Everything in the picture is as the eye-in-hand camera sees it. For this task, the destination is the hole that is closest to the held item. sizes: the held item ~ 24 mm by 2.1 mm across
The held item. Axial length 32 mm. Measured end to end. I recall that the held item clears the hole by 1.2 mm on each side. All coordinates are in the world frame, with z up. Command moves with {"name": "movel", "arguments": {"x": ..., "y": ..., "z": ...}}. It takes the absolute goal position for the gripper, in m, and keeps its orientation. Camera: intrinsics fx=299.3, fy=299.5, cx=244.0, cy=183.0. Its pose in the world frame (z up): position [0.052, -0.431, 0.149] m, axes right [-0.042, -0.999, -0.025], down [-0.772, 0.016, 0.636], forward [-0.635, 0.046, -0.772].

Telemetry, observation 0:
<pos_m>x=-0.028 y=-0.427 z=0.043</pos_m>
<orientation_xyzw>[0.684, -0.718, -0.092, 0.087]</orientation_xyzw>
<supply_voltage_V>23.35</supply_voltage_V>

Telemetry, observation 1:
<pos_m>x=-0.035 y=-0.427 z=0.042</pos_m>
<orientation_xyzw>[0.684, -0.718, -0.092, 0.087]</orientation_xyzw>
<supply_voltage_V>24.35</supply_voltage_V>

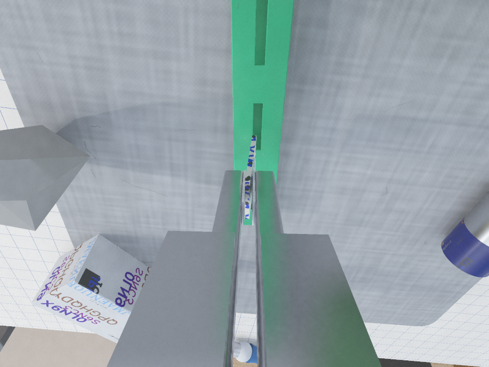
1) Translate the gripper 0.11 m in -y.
{"name": "movel", "arguments": {"x": -0.035, "y": -0.537, "z": 0.042}}
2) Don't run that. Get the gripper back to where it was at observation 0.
{"name": "movel", "arguments": {"x": -0.028, "y": -0.427, "z": 0.043}}
